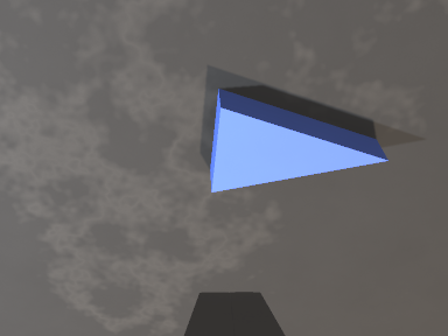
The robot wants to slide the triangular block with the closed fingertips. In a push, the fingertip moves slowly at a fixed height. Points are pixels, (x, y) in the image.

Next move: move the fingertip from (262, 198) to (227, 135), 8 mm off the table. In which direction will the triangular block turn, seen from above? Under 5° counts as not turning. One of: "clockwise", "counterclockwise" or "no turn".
clockwise
